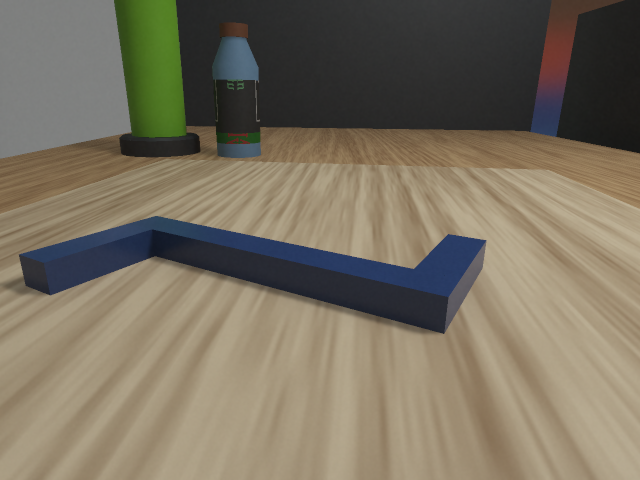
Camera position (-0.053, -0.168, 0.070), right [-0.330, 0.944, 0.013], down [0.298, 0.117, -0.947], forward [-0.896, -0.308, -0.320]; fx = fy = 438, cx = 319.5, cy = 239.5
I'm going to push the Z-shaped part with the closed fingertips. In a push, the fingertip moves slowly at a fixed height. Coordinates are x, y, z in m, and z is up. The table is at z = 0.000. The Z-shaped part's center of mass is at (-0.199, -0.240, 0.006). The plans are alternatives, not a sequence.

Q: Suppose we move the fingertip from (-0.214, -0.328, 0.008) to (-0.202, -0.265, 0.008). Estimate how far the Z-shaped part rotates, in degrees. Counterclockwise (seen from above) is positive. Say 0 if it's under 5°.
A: 0

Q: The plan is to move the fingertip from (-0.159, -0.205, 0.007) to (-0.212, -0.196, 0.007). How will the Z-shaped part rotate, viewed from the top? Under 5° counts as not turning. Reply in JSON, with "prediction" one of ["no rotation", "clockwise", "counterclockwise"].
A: {"prediction": "counterclockwise"}

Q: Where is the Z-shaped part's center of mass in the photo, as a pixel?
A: (268, 261)

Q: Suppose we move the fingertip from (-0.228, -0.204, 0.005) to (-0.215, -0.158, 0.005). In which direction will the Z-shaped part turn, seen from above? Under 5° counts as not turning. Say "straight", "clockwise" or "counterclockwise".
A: clockwise

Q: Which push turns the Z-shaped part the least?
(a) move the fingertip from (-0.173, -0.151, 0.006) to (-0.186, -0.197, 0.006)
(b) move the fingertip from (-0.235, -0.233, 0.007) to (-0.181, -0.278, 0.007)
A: (a)

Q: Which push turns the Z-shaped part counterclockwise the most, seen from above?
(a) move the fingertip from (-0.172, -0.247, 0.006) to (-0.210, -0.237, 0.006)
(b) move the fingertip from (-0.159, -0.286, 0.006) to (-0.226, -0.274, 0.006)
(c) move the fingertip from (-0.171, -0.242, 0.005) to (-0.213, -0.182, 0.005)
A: (c)

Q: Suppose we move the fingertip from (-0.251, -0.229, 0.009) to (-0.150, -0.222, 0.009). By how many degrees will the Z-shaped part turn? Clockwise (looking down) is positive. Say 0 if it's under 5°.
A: 31
